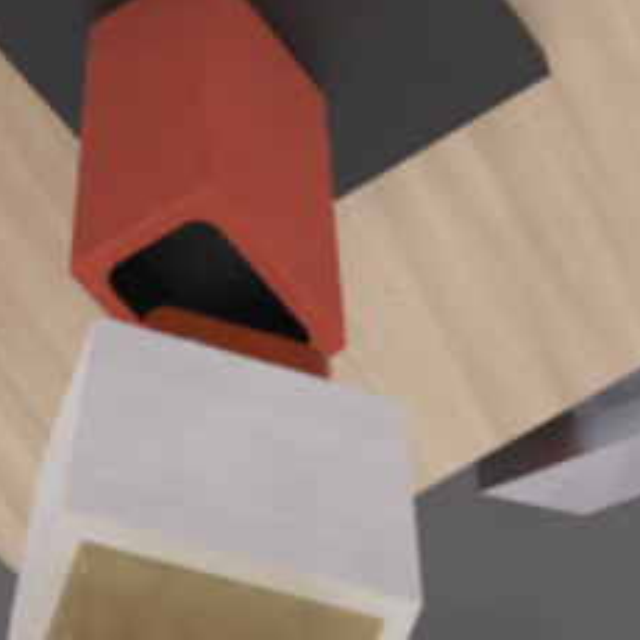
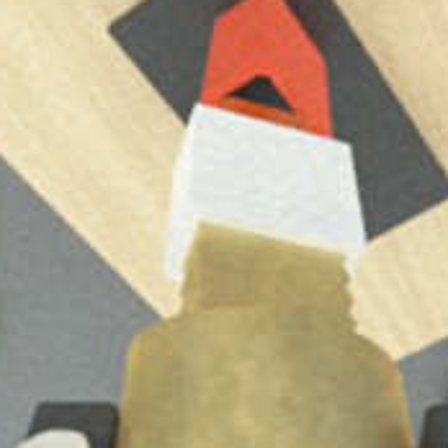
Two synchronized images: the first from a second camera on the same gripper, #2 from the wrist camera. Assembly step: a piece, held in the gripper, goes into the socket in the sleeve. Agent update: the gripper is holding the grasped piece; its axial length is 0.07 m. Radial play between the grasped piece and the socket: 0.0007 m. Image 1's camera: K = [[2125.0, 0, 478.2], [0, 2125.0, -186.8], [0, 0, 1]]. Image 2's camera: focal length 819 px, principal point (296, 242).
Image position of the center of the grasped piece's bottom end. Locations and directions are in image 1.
(226, 372)
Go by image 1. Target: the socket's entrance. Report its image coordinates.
(210, 310)
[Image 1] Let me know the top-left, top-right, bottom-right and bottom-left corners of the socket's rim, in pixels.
(96, 274), (203, 211), (320, 345), (217, 405)
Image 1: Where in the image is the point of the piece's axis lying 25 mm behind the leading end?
(215, 580)
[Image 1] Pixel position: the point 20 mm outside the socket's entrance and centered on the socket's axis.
(212, 491)
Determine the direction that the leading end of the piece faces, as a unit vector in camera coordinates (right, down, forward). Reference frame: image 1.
[-0.08, -0.30, 0.95]
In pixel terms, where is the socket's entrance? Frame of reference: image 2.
(267, 124)
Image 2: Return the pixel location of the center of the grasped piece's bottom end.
(259, 128)
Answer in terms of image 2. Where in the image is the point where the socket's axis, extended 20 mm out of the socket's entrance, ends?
(265, 186)
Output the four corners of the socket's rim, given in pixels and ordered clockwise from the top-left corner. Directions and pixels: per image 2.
(213, 102), (264, 69), (320, 145), (270, 174)
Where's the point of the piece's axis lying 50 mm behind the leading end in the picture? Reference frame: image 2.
(268, 380)
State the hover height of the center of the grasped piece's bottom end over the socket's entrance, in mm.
5.1 mm
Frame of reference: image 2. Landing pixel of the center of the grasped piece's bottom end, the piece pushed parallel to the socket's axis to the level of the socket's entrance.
(260, 113)
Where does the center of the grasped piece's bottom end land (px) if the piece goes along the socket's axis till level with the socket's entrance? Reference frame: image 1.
(226, 329)
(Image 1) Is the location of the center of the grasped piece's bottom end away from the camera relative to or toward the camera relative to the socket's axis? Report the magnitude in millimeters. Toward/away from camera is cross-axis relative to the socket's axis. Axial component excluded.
Away, 1.9 mm
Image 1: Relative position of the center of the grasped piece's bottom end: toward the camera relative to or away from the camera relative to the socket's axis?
Away
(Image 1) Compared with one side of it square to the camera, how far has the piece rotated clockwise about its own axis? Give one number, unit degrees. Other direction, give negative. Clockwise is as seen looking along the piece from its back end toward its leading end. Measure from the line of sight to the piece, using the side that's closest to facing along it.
16
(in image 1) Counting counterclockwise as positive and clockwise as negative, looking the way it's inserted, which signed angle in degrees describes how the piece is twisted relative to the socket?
37°
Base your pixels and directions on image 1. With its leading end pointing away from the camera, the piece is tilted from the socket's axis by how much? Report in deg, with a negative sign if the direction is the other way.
8
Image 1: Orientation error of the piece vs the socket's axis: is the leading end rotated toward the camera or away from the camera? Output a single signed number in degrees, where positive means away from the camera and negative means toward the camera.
8
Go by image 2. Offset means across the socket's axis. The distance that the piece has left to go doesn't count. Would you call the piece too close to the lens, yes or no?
Yes
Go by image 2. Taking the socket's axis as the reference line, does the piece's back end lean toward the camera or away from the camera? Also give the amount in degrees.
Away, 8°
